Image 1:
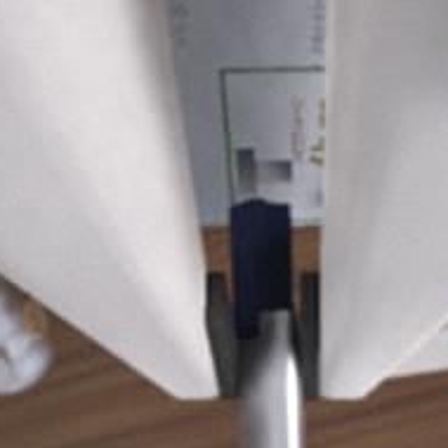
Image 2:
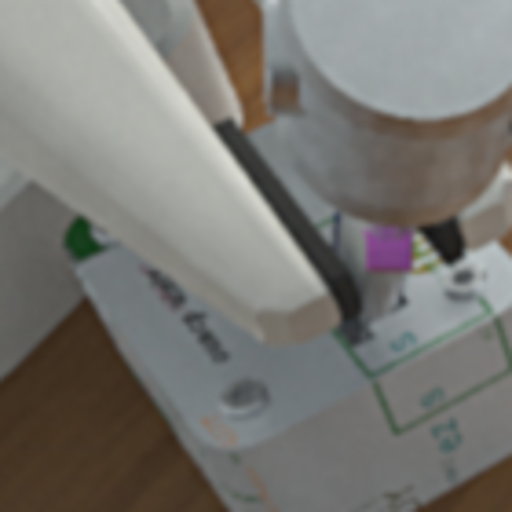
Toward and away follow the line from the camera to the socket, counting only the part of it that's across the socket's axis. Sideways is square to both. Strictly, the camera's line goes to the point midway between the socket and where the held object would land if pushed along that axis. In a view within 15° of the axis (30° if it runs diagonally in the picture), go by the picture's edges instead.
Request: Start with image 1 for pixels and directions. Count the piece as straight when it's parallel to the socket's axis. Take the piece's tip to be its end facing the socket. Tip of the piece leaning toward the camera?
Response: Yes
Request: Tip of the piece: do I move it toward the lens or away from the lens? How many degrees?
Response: Away from the lens, 34°
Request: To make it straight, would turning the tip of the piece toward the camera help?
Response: No
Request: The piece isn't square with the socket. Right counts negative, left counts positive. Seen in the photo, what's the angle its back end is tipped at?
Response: -2°
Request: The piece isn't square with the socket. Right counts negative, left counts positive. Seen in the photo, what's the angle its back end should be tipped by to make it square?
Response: 2°
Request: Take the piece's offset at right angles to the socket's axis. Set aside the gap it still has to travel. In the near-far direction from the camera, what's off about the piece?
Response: It's too far from the camera.
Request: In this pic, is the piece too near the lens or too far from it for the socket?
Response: Too far
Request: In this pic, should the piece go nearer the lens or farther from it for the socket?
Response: Nearer
